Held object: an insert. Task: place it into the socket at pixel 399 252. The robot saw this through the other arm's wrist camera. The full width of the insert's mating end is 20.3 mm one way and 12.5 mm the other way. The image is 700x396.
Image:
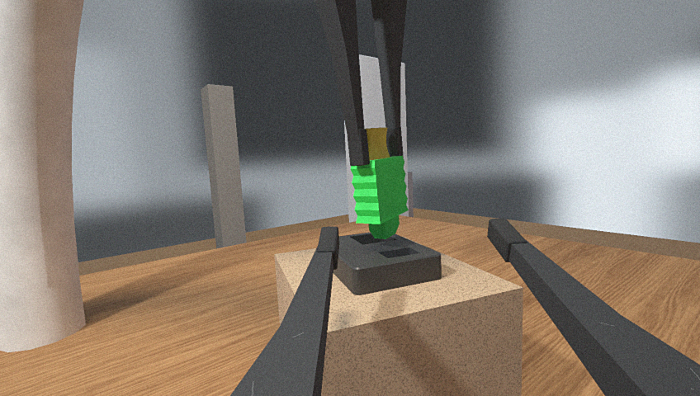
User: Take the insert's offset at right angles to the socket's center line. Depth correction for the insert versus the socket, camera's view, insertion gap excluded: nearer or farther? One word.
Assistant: nearer
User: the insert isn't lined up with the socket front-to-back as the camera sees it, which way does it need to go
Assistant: forward, toward the camera
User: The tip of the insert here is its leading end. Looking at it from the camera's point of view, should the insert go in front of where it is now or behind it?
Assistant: front
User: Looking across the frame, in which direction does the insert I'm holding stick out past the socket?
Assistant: To the left.
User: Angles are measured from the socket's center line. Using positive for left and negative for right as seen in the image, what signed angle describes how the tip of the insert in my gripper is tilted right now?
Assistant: -3°
